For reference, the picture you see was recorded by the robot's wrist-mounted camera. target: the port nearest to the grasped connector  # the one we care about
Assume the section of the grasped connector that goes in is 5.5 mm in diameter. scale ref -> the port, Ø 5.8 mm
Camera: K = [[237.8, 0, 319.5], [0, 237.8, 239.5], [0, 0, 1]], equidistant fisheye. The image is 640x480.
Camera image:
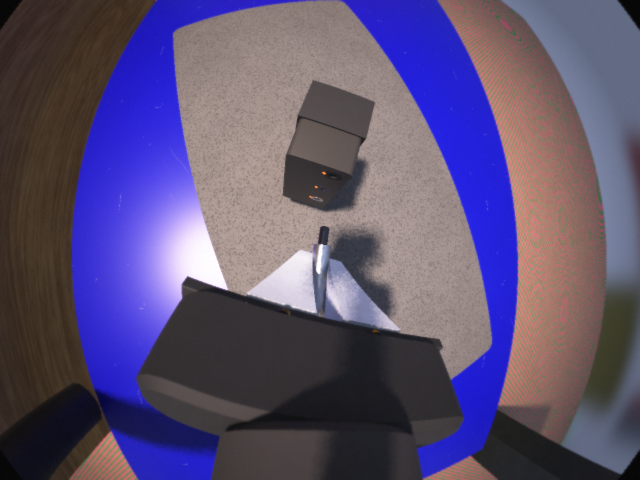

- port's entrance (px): (332, 176)
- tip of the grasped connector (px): (325, 226)
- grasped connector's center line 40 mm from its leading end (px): (315, 295)
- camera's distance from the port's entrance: 14.5 cm
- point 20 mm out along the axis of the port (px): (324, 206)
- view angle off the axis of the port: 68 degrees
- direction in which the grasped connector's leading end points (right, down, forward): [0.14, -0.98, 0.12]
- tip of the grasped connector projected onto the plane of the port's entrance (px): (338, 178)
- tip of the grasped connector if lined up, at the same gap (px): (318, 224)
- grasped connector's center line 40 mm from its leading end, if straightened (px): (305, 293)
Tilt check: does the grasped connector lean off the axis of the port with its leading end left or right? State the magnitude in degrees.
left, 8 degrees
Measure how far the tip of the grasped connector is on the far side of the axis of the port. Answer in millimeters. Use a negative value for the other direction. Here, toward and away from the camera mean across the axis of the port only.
1
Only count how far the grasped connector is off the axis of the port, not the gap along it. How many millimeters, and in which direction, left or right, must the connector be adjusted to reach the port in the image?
4 mm, left
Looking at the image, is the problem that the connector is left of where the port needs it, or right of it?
It's right of it.
